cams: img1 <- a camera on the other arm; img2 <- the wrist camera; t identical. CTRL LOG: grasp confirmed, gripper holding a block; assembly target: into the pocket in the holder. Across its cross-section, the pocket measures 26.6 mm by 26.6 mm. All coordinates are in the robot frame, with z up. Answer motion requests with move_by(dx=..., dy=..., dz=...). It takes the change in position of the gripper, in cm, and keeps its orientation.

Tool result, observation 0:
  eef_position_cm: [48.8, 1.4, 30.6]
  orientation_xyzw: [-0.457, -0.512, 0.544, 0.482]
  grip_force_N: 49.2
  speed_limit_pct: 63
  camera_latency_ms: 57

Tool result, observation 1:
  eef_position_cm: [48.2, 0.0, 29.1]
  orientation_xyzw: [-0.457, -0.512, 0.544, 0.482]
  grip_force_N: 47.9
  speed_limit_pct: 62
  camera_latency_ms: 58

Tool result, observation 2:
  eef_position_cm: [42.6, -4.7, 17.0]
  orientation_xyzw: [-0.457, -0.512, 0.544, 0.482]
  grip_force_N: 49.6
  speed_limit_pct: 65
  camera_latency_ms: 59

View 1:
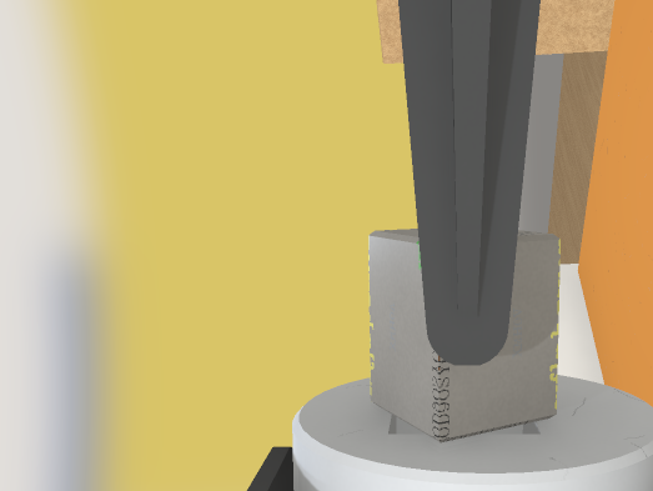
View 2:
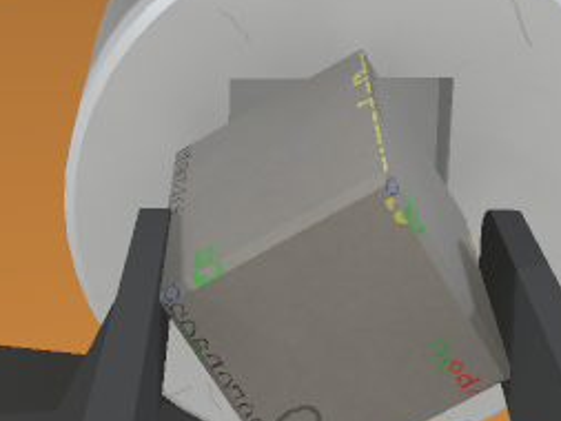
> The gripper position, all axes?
[42.6, -4.7, 17.0]
